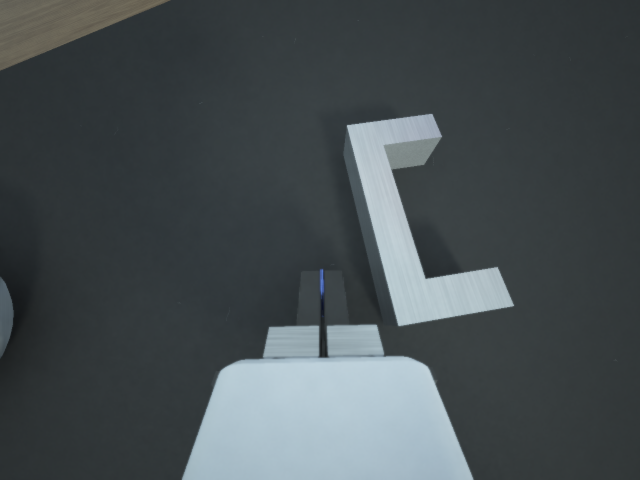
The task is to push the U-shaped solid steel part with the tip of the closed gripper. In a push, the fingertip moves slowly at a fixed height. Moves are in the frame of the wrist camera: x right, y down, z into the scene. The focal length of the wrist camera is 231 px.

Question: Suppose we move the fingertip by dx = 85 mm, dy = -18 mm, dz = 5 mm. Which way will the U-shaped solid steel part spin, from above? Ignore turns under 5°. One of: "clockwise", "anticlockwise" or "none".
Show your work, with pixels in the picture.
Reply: The push goes from [321, 281] to [449, 254].
In the picture, it goes mostly right.
The center of mass is at [396, 215].
The push's line passes below the center of mass.
Pushing right, below the center of mass, turns it counterclockwise.
Answer: anticlockwise
